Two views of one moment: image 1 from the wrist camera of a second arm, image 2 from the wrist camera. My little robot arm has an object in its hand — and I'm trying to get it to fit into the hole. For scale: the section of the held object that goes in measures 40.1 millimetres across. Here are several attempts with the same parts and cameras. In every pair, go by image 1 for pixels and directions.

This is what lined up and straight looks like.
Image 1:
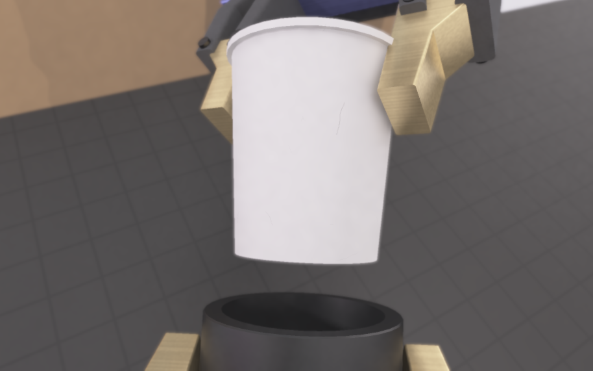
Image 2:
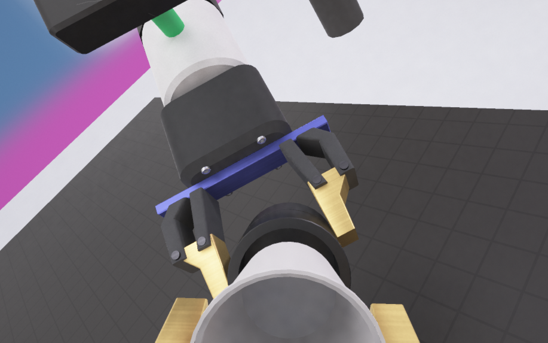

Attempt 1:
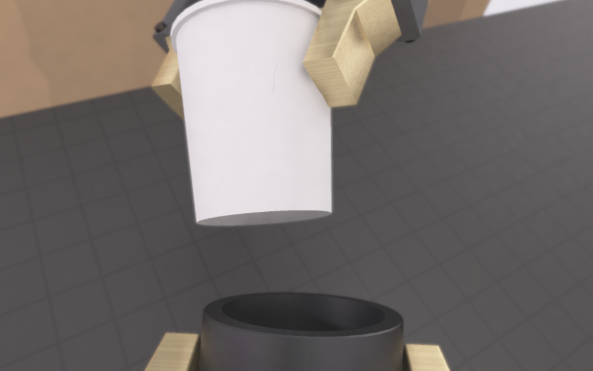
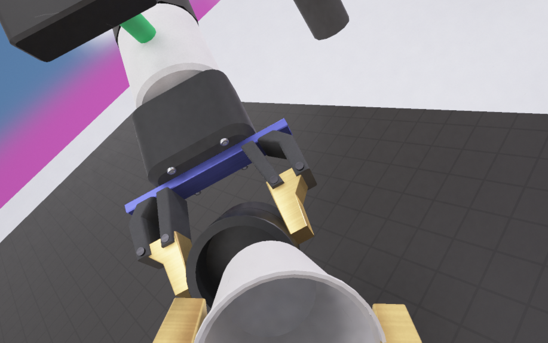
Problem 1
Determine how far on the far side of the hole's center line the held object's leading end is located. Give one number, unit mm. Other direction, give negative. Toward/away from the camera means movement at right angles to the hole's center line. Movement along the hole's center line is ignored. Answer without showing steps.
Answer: 6.1
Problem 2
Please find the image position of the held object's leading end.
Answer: [265, 218]
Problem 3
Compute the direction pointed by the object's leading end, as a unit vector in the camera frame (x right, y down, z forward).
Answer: [0.08, 0.98, -0.18]

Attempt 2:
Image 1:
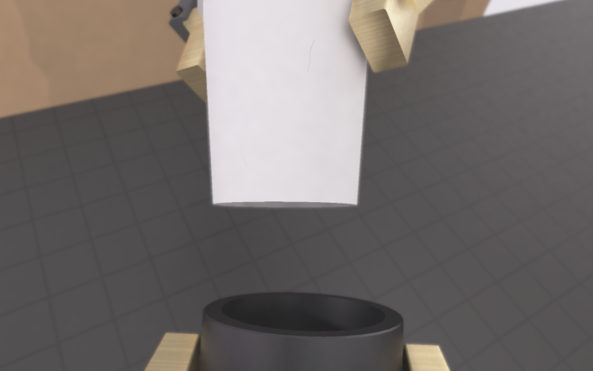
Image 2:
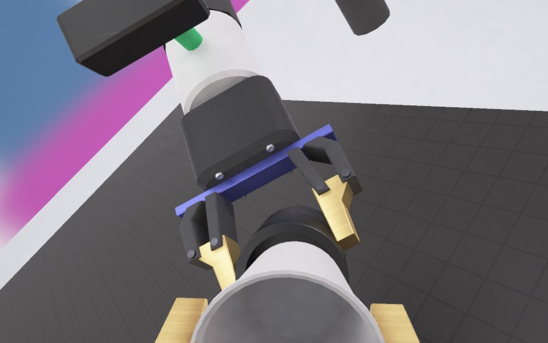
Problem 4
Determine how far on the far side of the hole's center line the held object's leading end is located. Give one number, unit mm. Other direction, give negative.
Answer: -2.5
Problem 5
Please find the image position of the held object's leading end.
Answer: [285, 205]
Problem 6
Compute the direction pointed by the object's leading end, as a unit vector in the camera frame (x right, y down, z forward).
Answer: [0.00, 0.99, -0.11]

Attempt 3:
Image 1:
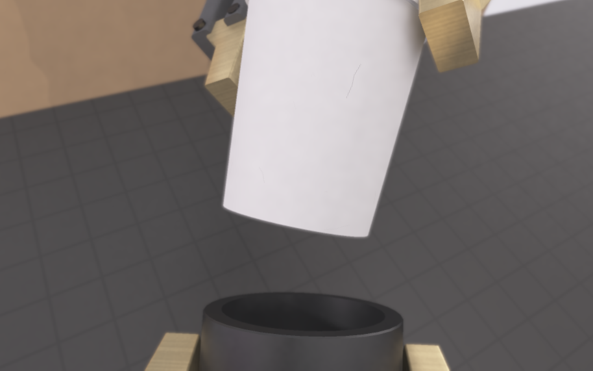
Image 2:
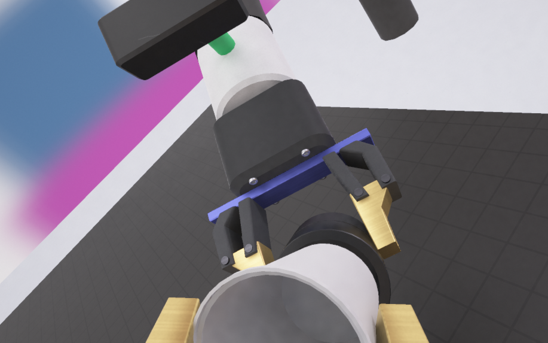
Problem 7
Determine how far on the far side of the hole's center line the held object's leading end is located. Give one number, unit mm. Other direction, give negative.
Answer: -5.5
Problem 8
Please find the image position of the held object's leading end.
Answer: [295, 219]
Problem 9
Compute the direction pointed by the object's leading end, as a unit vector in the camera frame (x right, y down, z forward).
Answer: [-0.20, 0.98, -0.01]
